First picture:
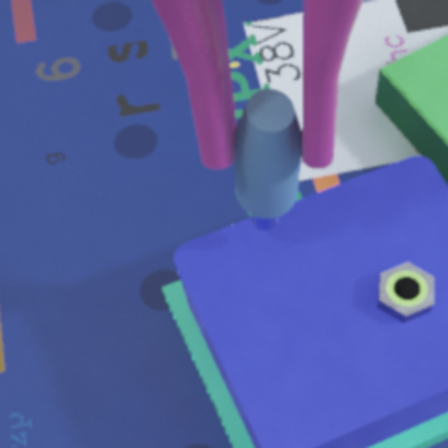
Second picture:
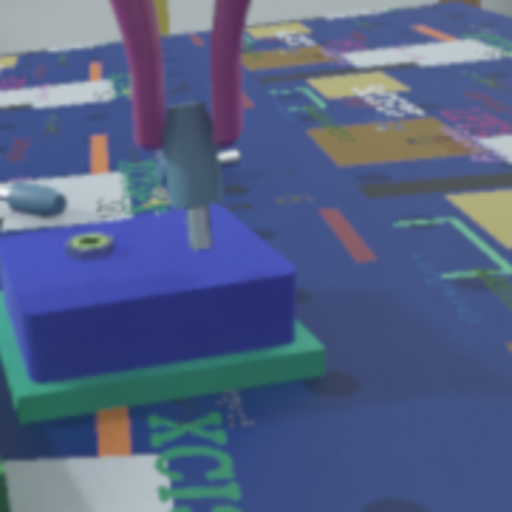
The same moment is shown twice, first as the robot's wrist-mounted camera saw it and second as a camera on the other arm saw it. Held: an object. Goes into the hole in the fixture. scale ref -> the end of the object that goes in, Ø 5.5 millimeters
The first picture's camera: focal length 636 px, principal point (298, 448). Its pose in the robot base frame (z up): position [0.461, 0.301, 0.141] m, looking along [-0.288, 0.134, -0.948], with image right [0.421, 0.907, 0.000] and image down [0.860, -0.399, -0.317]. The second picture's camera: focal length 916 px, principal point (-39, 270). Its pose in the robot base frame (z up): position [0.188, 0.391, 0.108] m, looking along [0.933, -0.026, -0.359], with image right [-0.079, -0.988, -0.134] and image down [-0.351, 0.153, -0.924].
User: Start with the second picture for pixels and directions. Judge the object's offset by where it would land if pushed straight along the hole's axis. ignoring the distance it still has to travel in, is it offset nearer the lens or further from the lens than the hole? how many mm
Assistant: nearer the lens, 19.7 mm
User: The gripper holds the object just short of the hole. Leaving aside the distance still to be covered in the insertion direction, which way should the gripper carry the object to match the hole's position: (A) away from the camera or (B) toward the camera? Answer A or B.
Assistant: A
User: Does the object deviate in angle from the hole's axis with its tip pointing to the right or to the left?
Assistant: Right
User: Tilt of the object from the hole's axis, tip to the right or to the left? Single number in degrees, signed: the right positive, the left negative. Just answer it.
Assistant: 3
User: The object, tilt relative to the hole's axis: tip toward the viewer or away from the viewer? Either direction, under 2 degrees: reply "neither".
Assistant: Toward
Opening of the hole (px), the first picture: (406, 288)
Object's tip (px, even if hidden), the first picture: (264, 220)
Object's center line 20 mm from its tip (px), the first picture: (267, 161)
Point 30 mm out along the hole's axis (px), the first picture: (437, 185)
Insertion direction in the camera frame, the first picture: [0.00, 0.32, 0.95]
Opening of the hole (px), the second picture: (89, 241)
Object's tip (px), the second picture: (201, 250)
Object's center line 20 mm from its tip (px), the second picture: (192, 162)
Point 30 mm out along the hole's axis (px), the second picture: (79, 124)
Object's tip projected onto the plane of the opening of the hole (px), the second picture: (202, 263)
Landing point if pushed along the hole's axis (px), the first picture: (265, 230)
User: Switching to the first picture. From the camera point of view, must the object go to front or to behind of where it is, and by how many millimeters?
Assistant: To front, 11.4 mm
